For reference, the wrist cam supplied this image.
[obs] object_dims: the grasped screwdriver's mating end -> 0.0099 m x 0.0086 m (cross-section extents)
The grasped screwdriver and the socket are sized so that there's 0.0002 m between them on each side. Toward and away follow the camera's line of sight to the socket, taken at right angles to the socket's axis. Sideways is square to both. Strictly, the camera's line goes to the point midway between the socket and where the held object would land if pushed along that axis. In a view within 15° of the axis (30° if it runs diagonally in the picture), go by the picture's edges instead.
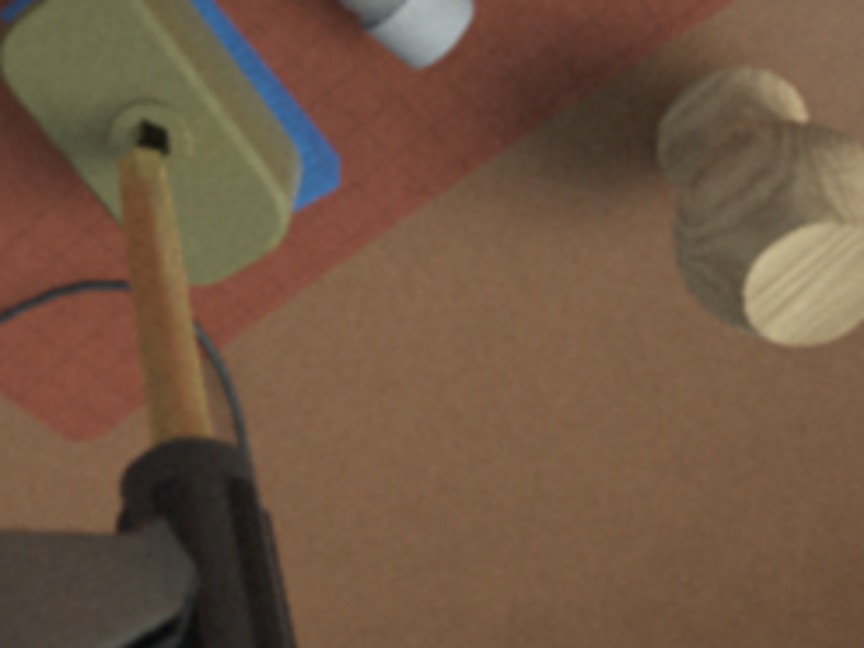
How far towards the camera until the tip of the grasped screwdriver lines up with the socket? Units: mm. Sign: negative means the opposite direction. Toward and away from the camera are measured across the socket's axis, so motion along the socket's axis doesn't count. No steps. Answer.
2.2
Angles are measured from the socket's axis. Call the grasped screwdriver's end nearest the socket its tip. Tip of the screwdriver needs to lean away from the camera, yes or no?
Yes
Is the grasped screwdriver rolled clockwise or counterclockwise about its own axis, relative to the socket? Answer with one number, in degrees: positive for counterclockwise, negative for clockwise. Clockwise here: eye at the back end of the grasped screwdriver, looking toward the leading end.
3.4
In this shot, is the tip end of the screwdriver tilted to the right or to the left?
It's tilted to the left.
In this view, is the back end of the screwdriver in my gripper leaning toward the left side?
No
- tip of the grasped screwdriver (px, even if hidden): (140, 163)
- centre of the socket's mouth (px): (147, 142)
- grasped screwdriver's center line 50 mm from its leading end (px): (167, 348)
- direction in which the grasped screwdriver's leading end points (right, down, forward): [-0.17, -0.85, 0.50]
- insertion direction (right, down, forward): [0.12, -0.66, 0.74]
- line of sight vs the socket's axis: 24.6 deg
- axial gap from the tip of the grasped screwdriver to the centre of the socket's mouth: 5.8 mm
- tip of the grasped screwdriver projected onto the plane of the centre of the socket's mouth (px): (146, 153)
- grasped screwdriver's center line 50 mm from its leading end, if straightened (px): (70, 278)
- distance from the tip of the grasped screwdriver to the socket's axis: 2.4 mm
